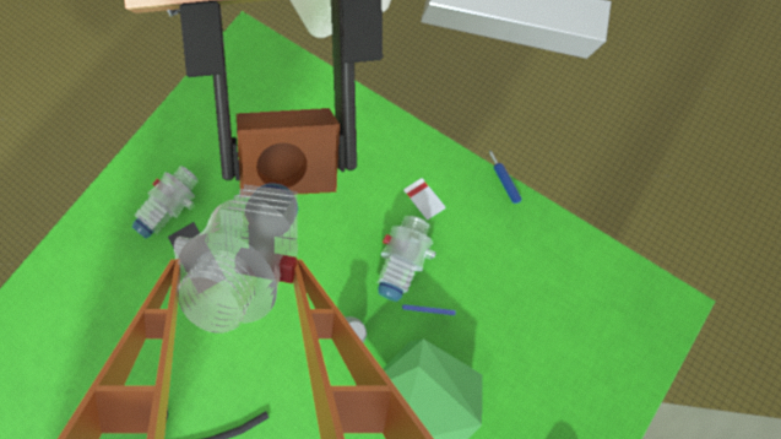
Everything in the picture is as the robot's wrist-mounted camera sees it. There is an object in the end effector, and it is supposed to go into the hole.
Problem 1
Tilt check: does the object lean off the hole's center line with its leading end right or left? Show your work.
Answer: Leading end at (277, 201)
50 mm back along its center line: (235, 264)
If it were straight, that would be at (291, 269)
The difference has a component of 53.6 px left
At about 2.84 px/mm, that's 53.6 / 2.84 = 18.9 mm
Its tail end leans asin(18.9 / 50) = 22° that way, so its leading end points right
So: right

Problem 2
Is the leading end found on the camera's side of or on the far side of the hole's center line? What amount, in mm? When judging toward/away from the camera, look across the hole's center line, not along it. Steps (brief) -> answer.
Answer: Leading end at (277, 201), hole at (281, 166)
Gap along the axis ≈ 14.0 mm
Pushed straight in, it lands at (274, 186)
Its miss has a component of 18.1 px away from the camera
Scale that way ≈ 1.97 px/mm
Offset = 18.1 / 1.97 = 9.2 mm
So: 9.2 mm to the far side

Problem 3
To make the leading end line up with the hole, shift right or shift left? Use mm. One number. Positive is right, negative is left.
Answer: 5.2

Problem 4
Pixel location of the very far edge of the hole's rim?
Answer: (286, 188)

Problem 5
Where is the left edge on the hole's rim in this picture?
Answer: (257, 171)

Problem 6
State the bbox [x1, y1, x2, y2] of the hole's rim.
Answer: [256, 142, 307, 188]

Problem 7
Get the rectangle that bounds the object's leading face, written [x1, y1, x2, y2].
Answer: [259, 183, 296, 218]
